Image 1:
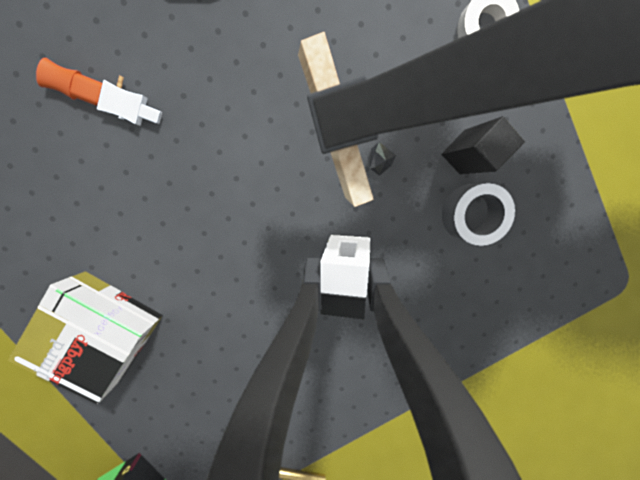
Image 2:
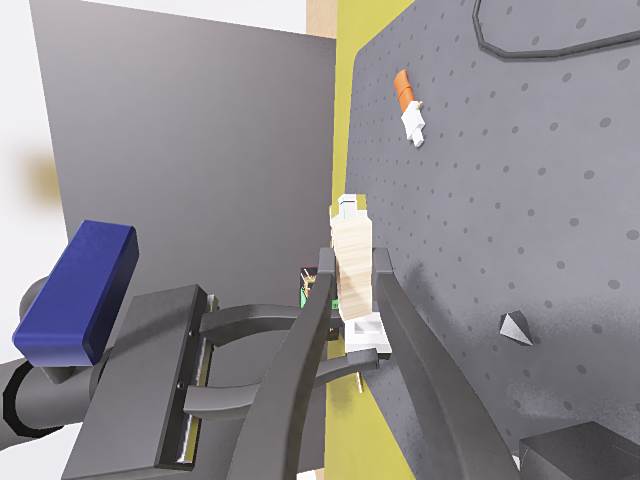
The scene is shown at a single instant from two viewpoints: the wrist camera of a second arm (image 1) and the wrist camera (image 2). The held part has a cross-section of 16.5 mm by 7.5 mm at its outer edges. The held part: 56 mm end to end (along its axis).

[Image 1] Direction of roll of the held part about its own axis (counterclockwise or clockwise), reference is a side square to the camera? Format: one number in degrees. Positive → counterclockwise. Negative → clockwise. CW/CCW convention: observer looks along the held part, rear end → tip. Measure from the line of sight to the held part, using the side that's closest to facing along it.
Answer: 10
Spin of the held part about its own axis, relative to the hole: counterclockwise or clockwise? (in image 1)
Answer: Counterclockwise
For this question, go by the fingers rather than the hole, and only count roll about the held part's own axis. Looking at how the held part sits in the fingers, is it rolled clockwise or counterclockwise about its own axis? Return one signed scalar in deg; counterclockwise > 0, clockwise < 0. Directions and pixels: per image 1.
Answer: 18
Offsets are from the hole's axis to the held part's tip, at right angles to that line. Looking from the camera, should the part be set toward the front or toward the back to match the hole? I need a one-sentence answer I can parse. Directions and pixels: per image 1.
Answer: It should be set toward the back.
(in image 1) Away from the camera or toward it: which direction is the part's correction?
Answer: Away from the camera.
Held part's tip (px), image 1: (358, 198)
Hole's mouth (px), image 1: (347, 248)
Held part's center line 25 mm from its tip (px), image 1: (339, 136)
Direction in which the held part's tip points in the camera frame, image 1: [0.34, 0.87, 0.37]
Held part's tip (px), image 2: (355, 313)
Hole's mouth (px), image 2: (368, 327)
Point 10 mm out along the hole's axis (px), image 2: (369, 320)
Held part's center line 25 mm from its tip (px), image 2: (353, 276)
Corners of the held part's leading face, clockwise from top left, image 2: (339, 312), (366, 305), (372, 314), (343, 321)
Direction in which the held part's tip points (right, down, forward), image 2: [0.09, 0.87, 0.48]
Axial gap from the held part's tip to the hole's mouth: 27 mm
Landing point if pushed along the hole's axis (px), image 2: (354, 333)
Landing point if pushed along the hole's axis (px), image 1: (354, 257)
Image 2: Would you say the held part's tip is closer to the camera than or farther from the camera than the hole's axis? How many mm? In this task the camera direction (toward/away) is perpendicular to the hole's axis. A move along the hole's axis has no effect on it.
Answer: 5 mm closer
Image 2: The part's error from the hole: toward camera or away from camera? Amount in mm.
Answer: Toward camera, 5 mm.
